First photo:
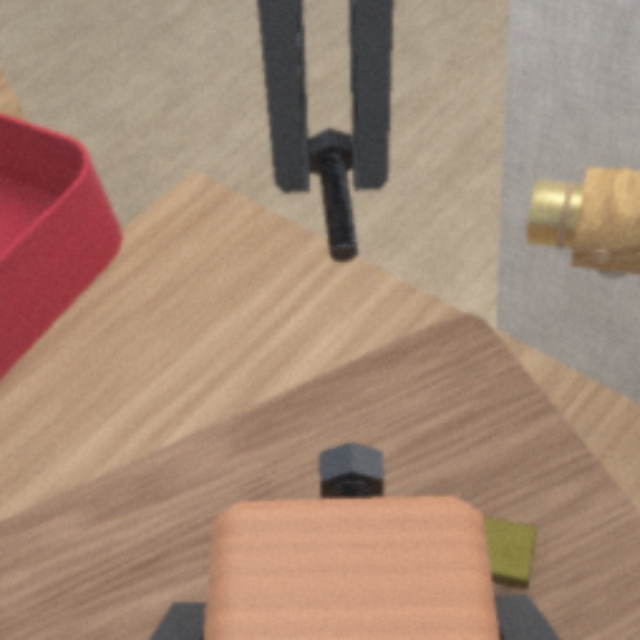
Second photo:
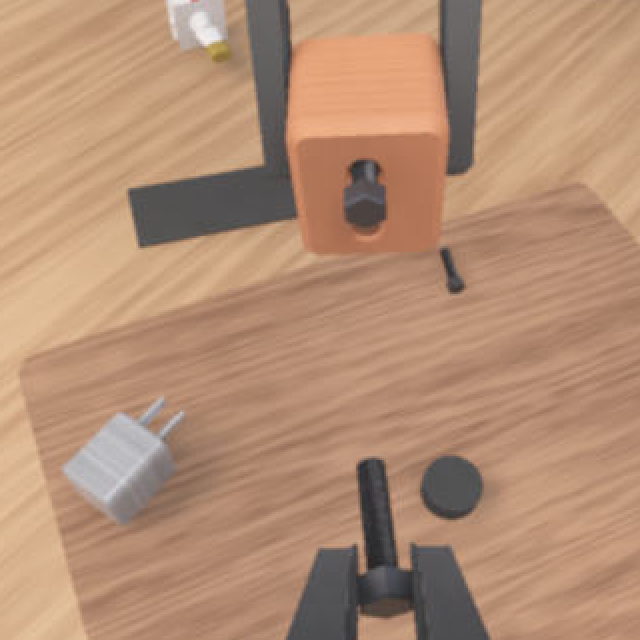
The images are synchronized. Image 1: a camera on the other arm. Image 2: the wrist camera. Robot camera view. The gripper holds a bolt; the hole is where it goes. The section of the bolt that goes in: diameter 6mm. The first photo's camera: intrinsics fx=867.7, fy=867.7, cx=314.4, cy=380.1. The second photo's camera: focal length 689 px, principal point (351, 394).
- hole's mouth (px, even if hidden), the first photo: (354, 583)
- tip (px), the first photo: (344, 254)
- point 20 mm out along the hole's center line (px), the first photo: (350, 473)
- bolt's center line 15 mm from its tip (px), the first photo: (336, 195)
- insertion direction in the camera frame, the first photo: [0.01, 0.81, -0.58]
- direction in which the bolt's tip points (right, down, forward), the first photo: [0.10, 0.88, -0.46]
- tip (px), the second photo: (370, 465)
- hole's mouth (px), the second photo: (367, 229)
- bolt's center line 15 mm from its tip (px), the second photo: (378, 533)
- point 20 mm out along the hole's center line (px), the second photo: (368, 291)
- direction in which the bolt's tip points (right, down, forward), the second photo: [-0.08, -0.77, 0.63]
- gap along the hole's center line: 67 mm
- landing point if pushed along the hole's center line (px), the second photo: (365, 215)
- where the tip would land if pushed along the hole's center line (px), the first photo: (355, 571)
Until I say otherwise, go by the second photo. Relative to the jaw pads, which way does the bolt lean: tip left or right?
left
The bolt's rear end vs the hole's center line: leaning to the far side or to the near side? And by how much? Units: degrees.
9 degrees to the near side
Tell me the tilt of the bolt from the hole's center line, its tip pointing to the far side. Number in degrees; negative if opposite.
9
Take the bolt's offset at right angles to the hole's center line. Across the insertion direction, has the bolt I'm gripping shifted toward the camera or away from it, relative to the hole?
It has shifted toward the camera.
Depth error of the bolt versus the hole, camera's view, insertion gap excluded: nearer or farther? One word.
nearer
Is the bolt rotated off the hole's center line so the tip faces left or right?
left
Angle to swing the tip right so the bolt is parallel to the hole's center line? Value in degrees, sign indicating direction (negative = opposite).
5
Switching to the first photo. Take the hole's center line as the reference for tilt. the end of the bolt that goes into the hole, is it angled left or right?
right
